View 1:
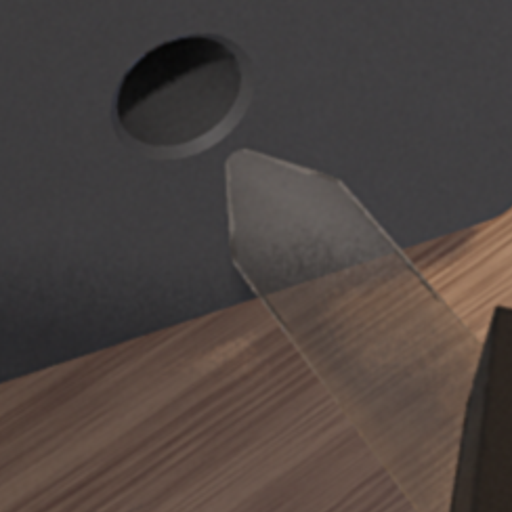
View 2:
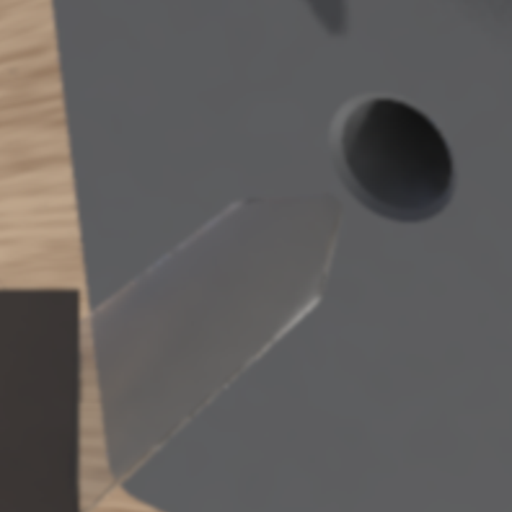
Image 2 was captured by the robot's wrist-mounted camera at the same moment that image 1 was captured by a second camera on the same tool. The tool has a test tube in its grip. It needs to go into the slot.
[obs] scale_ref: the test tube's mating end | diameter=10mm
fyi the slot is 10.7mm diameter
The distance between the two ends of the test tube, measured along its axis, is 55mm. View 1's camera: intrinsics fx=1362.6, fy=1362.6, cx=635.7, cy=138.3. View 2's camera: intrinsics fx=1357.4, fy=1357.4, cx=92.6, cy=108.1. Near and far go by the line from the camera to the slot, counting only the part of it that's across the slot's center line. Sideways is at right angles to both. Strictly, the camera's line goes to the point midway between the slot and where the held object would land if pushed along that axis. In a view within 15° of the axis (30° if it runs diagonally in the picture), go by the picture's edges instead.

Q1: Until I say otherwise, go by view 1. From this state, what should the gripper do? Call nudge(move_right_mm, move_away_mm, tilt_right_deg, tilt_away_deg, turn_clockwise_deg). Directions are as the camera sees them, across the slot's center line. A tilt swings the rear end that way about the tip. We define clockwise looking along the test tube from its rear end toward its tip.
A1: nudge(-0.2, -0.2, 0, 0, 0)
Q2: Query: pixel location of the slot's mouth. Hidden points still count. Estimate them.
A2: (184, 97)
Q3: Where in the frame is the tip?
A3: (240, 162)
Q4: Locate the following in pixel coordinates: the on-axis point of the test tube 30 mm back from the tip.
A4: (440, 412)
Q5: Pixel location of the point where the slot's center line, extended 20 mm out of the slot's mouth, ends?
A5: (297, 238)
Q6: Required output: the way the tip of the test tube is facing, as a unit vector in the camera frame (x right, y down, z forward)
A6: [-0.61, -0.54, 0.58]
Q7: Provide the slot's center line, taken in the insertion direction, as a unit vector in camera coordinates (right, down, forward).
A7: [-0.61, -0.54, 0.58]
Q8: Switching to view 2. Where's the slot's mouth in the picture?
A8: (390, 158)
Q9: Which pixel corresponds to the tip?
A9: (329, 206)
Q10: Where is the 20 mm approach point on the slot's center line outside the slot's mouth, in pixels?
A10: (263, 266)
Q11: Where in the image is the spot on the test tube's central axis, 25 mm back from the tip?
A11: (143, 363)
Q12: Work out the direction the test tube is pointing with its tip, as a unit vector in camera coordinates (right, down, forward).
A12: [0.64, -0.39, 0.67]
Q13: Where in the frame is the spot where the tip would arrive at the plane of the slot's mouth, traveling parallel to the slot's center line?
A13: (388, 157)
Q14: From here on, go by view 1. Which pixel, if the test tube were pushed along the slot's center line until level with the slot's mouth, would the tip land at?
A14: (188, 97)
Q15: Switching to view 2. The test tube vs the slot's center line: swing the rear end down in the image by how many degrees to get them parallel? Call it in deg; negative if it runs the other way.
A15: 0
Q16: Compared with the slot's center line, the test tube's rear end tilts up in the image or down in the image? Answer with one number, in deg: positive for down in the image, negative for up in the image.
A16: 0
